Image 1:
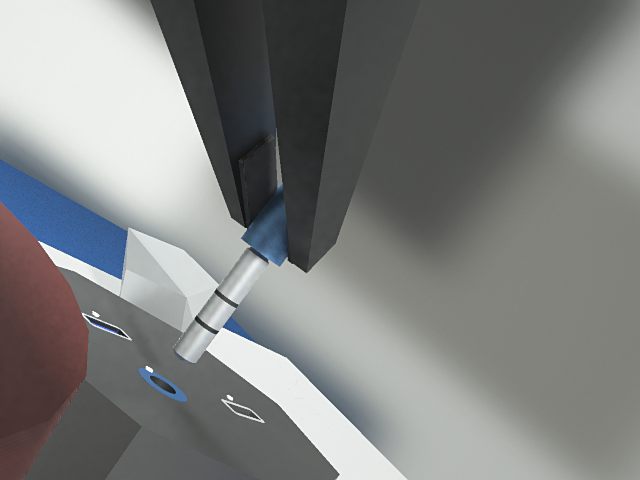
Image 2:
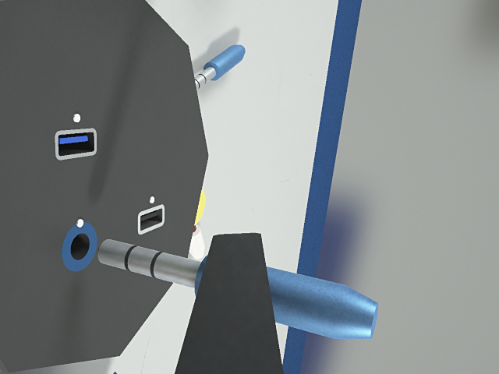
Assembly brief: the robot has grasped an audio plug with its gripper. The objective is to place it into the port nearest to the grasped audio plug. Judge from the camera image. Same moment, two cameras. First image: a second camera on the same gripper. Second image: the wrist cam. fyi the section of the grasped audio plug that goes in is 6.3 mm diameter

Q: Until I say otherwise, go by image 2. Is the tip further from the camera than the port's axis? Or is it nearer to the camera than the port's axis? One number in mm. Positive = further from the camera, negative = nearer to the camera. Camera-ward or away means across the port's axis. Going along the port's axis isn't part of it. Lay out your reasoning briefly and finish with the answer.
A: Image 2: tip at x=103, y=250, port at x=80, y=246
Image 1: tip at x=182, y=358, port at x=162, y=384
Let g be the gap along the axis, d the offset away from image 2's camera, and s the offset downward in image 2
s ≈ -0.2 mm
In image 2 it looks 5.7 mm out along the axis: 0.77 g + 0.64 d = 5.7
In image 1 it looks 0.1 mm across the axis (right is positive): 0.91 d + 0.42 s = 0.1
Solving: g = 7.2 mm, d = 0.2 mm
Final answer: 0.2
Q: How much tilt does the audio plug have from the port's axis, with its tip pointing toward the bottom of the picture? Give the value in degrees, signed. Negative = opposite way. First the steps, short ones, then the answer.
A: Tip at x=103, y=250
50 mm back along its center line: x=287, y=298
If it were straight, that would be at x=289, y=286
The difference has a component of 11.7 px toward the bottom of the picture
At about 4.69 px/mm, that's 11.7 / 4.69 = 2.5 mm
Its rear end leans asin(2.5 / 50) = 3° that way, so its tip points toward the top of the picture
Final answer: -3
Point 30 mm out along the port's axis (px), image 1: x=238, y=276
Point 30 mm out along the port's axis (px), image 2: x=179, y=265
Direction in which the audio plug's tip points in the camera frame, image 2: [-0.91, -0.16, 0.38]
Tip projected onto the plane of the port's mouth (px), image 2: x=80, y=246
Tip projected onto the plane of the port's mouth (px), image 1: x=163, y=385
